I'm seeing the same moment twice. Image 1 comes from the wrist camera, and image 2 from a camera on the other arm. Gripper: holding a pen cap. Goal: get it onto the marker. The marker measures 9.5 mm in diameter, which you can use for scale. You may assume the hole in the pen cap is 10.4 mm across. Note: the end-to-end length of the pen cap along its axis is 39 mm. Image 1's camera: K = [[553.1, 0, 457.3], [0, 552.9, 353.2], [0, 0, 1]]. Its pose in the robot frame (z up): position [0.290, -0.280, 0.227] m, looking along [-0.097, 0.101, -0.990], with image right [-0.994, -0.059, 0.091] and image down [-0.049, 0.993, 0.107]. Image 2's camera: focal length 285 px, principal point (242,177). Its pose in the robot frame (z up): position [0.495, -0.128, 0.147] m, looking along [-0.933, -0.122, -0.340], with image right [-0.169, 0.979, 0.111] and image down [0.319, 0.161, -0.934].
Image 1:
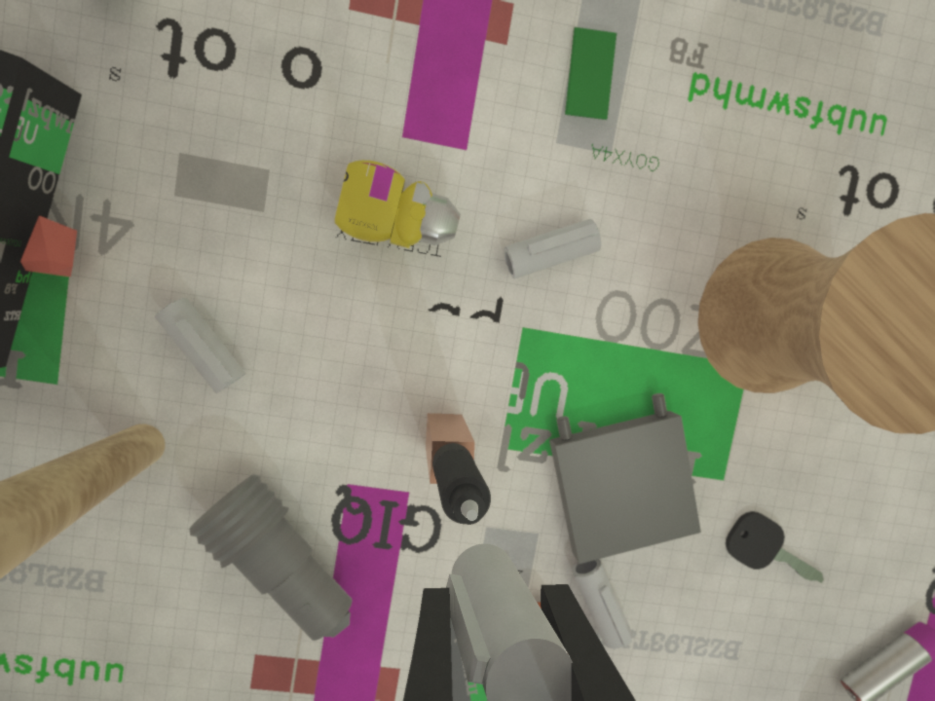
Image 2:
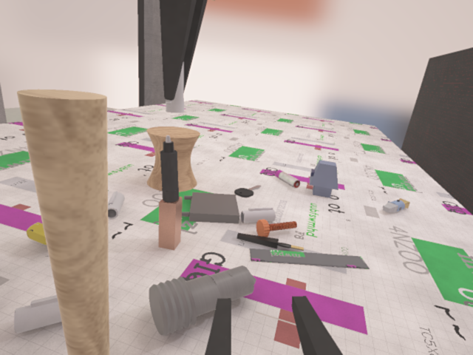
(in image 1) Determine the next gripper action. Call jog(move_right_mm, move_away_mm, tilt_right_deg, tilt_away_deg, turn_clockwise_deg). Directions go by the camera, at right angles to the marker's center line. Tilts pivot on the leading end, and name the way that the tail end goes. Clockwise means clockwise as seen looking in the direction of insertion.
jog(2.3, -6.5, -3, -1, 0)
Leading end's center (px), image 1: (482,575)
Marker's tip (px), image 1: (472,515)
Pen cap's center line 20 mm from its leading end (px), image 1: (503,621)
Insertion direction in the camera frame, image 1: [-0.10, -0.04, 0.99]
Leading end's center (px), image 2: (175,112)
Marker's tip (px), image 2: (167,135)
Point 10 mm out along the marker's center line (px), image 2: (167,123)
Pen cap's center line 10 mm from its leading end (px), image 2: (174,99)
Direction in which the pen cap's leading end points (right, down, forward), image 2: [-0.05, 0.96, 0.28]
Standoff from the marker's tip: 19.9 mm
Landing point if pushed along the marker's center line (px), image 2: (175,136)
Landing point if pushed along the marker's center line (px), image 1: (471,541)

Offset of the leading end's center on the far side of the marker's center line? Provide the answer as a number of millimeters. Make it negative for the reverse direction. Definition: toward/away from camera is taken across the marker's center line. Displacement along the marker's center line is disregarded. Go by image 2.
-2.4

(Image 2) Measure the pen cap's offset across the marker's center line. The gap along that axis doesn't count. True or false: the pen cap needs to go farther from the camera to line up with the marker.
True
